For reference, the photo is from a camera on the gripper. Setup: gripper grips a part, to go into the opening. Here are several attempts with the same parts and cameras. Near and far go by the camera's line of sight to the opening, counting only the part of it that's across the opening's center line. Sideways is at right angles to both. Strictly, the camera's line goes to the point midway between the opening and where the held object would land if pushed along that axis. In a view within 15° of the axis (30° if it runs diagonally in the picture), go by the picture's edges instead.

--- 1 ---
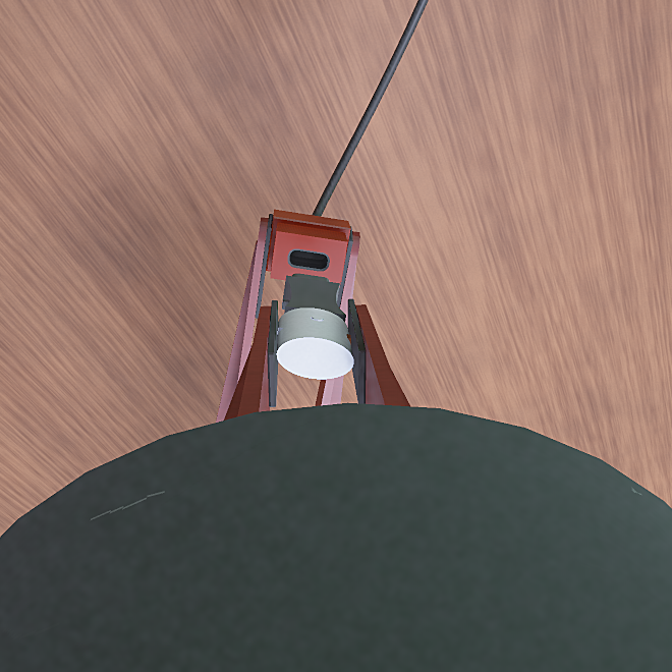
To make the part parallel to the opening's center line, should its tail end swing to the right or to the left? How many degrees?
0.0°
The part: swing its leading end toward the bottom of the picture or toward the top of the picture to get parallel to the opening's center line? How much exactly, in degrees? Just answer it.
Down, 0.1°
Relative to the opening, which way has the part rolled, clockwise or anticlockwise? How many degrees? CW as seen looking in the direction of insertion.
0.0°
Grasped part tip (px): (310, 281)

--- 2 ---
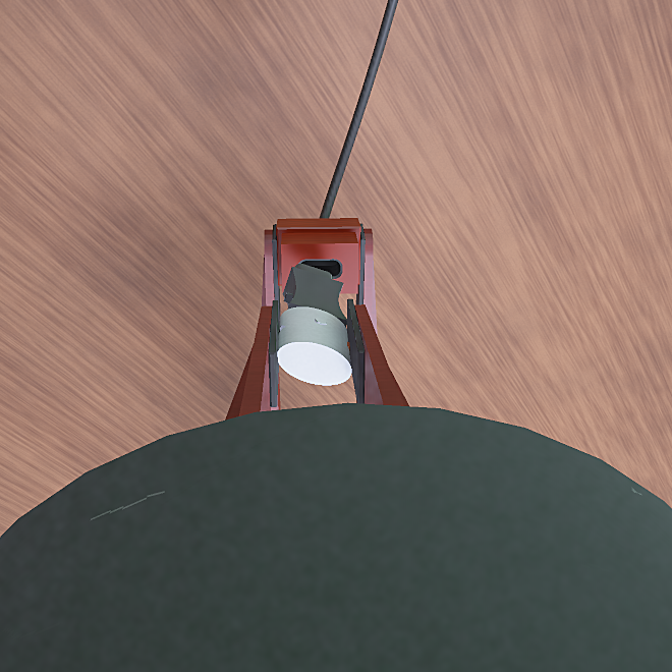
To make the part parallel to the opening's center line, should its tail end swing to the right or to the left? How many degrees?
Right, 0.8°
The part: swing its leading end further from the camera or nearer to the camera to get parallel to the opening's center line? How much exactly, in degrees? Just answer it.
Further, 2.3°
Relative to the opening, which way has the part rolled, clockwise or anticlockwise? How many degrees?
Clockwise, 19.0°
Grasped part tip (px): (312, 273)

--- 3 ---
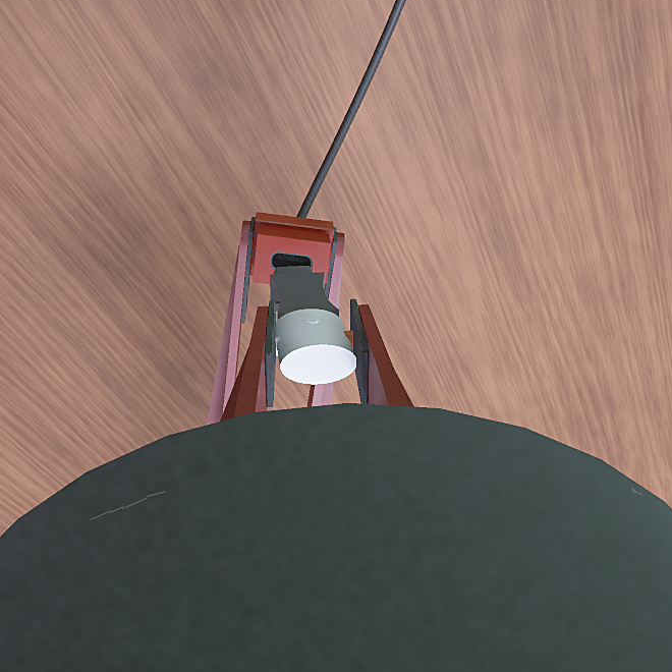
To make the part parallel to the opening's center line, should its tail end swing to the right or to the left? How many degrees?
Left, 5.4°
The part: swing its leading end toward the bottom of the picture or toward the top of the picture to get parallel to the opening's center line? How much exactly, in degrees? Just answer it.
Down, 4.3°
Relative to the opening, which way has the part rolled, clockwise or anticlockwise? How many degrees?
Anticlockwise, 8.0°
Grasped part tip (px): (293, 272)

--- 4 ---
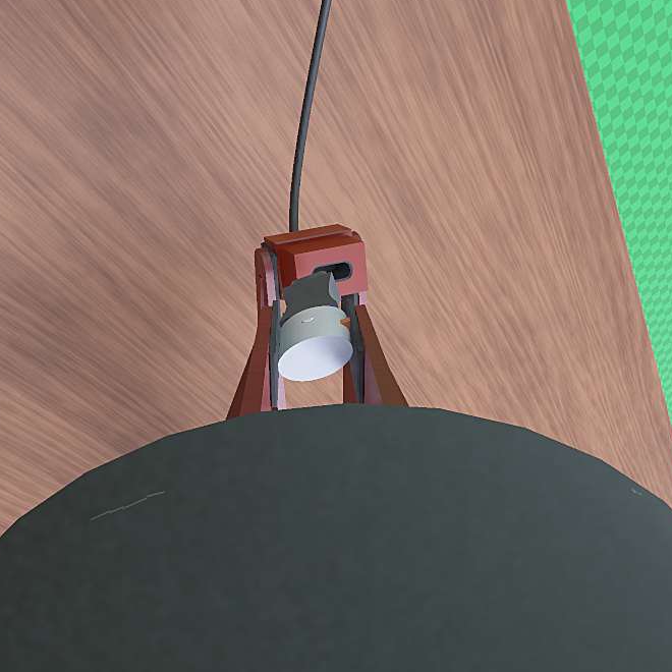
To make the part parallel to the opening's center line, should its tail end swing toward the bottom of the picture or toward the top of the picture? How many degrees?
Up, 12.8°
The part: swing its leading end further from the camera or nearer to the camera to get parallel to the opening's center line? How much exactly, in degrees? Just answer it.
Nearer, 14.1°
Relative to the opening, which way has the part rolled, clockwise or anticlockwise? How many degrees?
Anticlockwise, 13.4°
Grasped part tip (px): (310, 281)

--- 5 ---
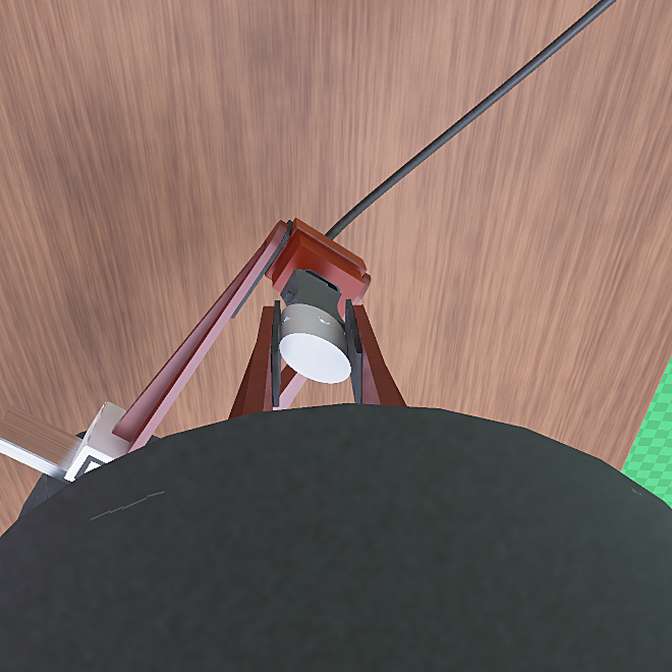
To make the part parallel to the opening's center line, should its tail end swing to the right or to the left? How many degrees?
Right, 1.7°
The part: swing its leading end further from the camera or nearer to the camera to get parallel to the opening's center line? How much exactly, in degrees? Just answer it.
Nearer, 1.2°
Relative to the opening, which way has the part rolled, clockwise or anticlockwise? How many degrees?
Anticlockwise, 3.5°
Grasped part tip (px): (310, 281)

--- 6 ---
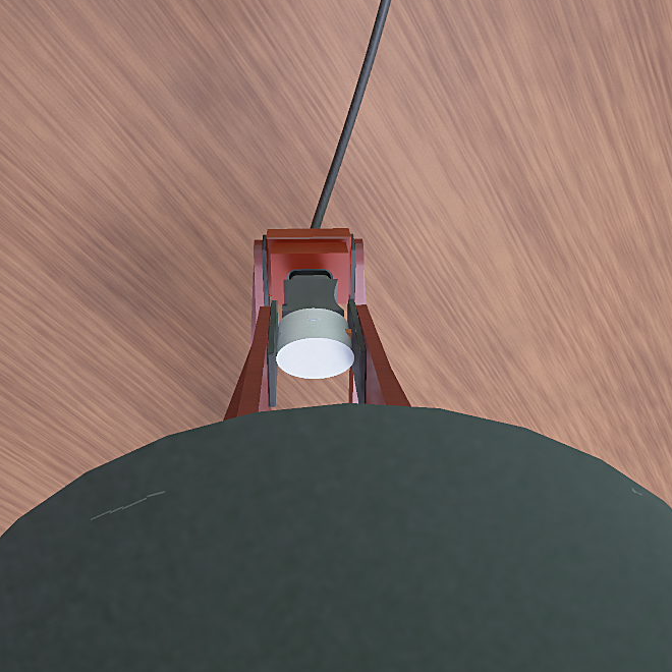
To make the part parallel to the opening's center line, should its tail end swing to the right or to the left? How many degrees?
0.0°
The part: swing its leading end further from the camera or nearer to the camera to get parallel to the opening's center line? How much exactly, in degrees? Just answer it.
0.0°
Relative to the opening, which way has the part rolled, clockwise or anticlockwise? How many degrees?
0.0°
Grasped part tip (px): (310, 281)

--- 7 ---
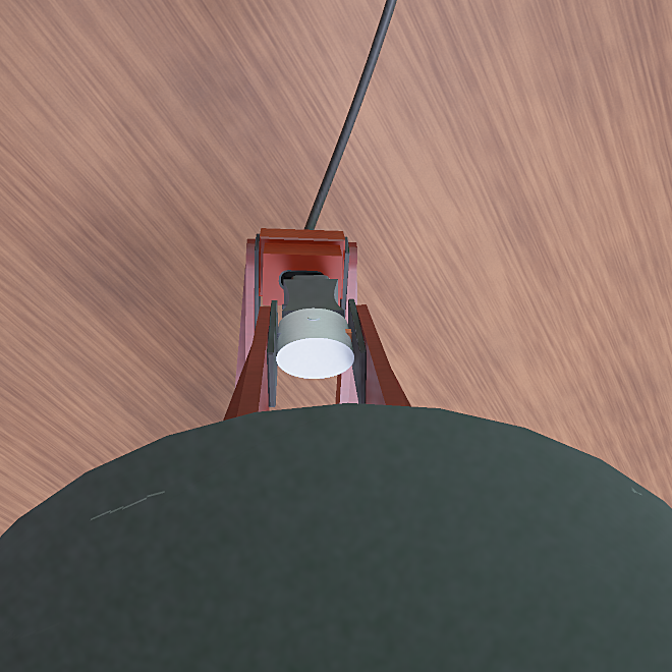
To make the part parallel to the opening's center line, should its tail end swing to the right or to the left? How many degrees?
0.0°
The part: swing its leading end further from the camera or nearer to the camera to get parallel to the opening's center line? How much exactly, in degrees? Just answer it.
0.0°
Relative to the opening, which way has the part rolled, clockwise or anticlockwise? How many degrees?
Anticlockwise, 2.7°
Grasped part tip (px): (310, 281)

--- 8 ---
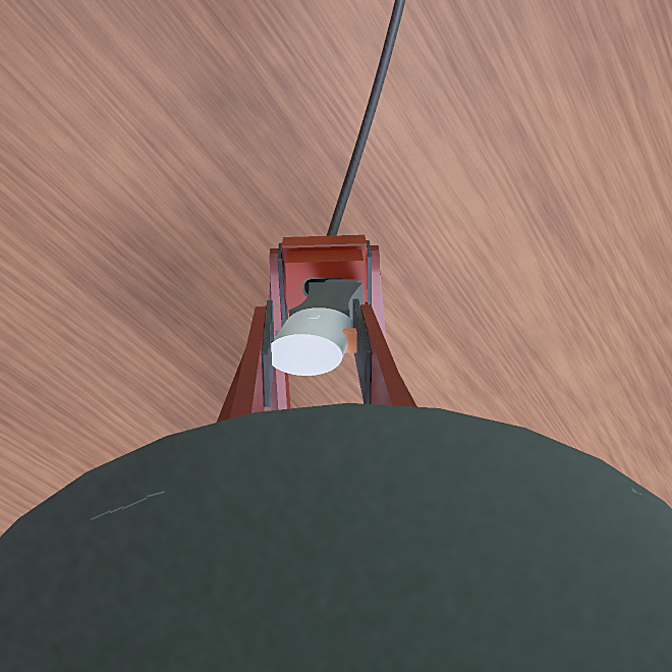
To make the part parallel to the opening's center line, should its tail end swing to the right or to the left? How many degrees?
Right, 9.5°
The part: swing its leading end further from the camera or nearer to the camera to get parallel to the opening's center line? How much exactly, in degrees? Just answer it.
Nearer, 2.4°
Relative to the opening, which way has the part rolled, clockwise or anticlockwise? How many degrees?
Anticlockwise, 0.8°
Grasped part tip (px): (342, 286)
